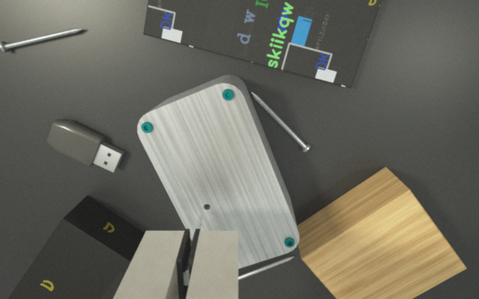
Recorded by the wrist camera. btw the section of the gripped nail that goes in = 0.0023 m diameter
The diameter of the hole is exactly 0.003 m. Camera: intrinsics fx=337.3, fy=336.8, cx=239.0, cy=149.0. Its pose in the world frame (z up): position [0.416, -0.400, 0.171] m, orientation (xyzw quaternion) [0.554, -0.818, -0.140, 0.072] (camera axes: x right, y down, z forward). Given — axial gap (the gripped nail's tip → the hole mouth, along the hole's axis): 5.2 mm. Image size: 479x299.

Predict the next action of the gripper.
Tilt the gripped nail's back end 2 deg left, pivoting on its tip. Shift the gripped nail 1.7 mm right and 1.6 mm closer to the camera. Then guide it straight in.
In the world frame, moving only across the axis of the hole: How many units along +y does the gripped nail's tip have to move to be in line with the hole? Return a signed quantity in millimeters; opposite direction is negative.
-2.3
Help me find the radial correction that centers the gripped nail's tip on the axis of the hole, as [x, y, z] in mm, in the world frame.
[0.2, -2.3, 0.0]
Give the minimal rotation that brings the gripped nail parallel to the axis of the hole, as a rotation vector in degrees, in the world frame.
[-2, 1, 0]
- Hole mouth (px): (207, 207)
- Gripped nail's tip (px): (200, 215)
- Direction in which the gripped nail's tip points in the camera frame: [0.00, -0.31, 0.95]
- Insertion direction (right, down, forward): [0.04, -0.31, 0.95]
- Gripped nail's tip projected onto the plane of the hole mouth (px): (202, 209)
